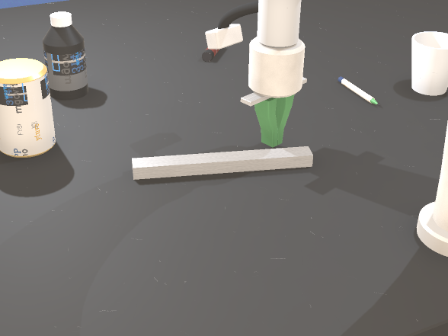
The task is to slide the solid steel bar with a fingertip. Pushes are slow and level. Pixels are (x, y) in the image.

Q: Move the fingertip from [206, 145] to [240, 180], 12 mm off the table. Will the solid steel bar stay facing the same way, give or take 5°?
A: No
